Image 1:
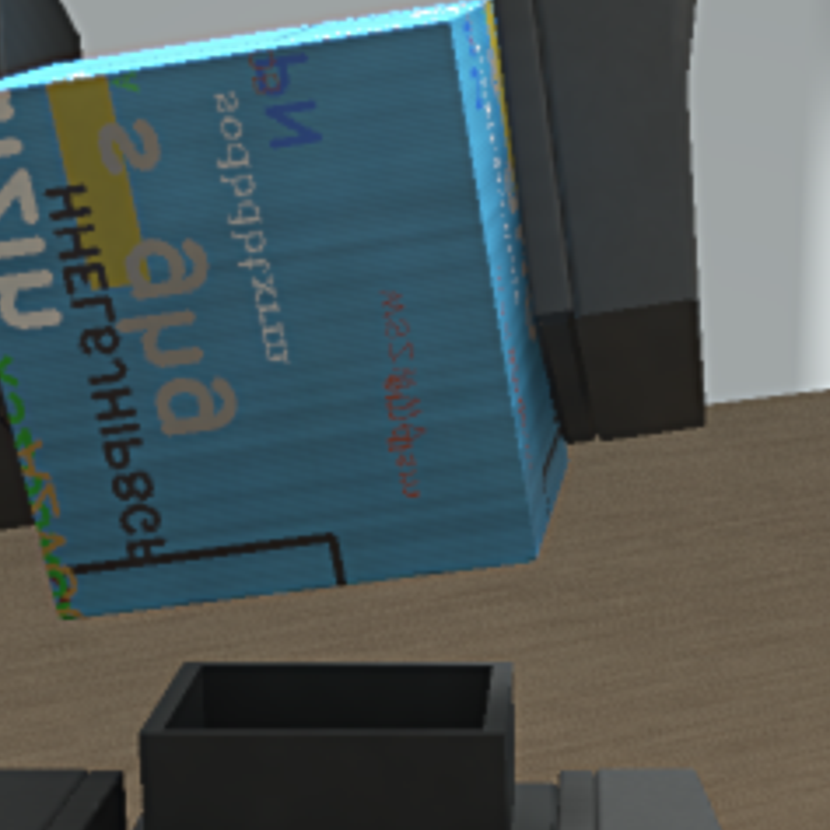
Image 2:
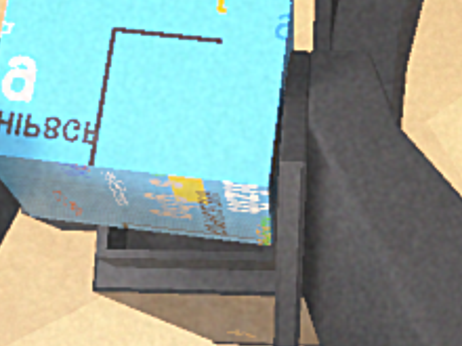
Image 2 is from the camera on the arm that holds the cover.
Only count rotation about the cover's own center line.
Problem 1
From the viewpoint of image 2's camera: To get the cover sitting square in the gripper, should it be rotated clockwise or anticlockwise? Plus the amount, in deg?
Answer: 4 deg anticlockwise
